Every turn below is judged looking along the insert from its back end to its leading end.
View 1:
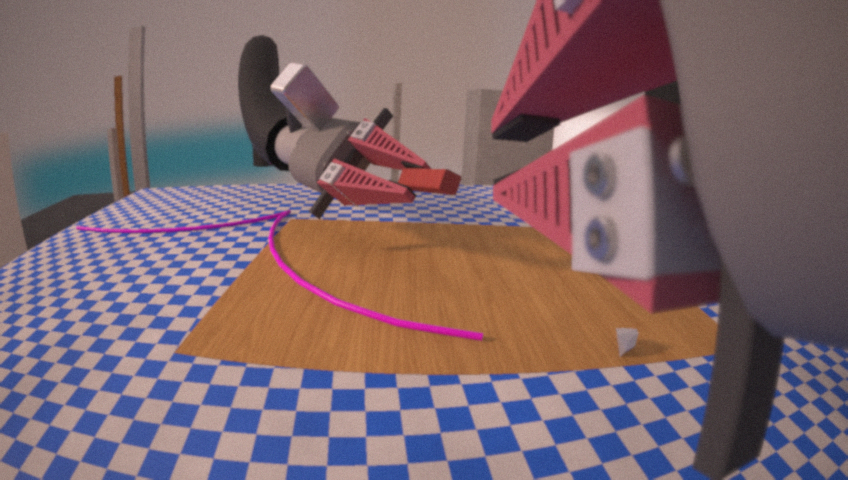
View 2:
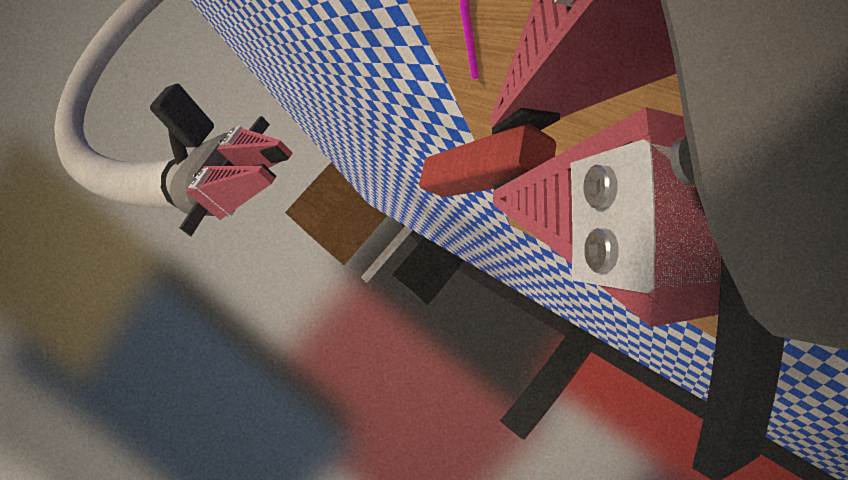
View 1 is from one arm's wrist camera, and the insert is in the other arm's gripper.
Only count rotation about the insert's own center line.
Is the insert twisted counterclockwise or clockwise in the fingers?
clockwise
